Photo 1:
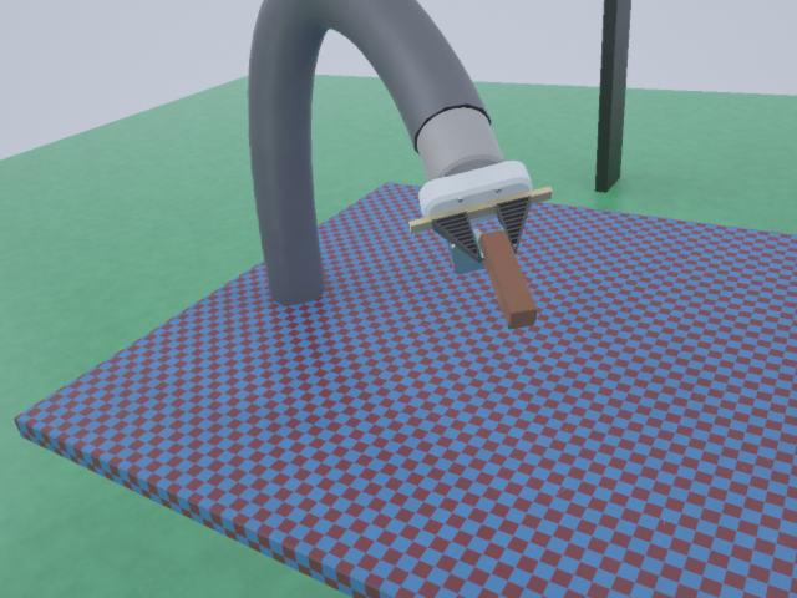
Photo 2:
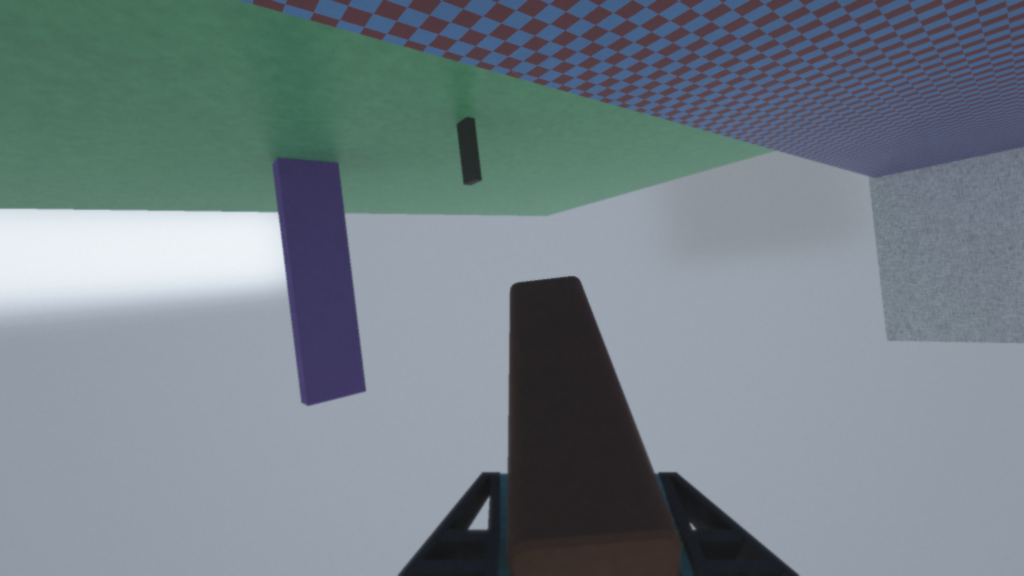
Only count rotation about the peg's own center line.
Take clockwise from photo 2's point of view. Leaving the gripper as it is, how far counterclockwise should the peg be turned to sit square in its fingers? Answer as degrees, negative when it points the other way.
-7.3

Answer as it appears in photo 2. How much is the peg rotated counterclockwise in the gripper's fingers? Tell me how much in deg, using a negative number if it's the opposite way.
7.3

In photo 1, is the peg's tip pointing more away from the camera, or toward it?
toward

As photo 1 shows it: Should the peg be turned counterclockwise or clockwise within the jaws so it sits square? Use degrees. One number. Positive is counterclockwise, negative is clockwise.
7.3
